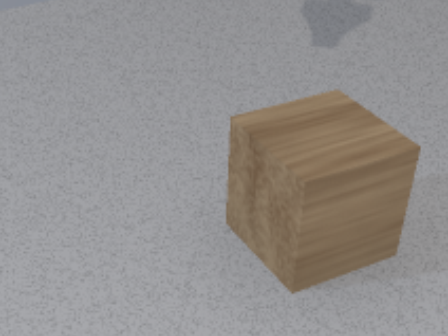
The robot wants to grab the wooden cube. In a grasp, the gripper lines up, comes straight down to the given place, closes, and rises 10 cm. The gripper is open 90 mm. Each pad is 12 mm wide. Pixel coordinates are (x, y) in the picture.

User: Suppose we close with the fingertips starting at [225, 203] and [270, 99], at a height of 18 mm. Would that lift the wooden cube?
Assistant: No.
